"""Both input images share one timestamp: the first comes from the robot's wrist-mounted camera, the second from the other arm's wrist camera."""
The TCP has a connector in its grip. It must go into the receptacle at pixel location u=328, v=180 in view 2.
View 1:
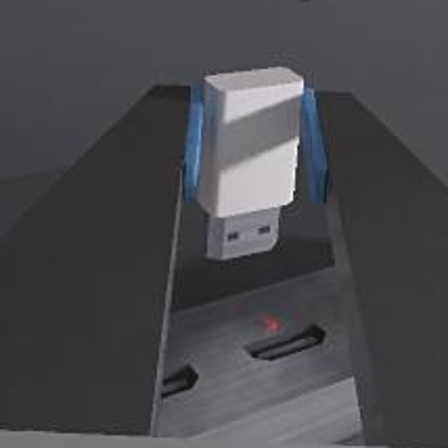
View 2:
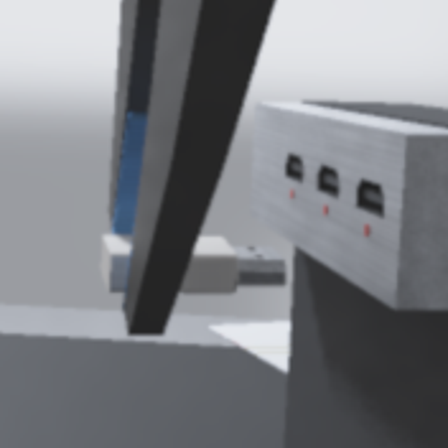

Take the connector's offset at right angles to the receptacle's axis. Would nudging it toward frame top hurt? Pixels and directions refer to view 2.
No
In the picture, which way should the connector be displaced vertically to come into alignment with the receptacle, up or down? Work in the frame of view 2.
Up
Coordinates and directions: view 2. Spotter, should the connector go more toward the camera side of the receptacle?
Yes
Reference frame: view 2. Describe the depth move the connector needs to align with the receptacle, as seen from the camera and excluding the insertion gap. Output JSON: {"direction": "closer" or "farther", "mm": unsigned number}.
{"direction": "closer", "mm": 2}
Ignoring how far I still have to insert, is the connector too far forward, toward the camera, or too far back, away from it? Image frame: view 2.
It's too far back.
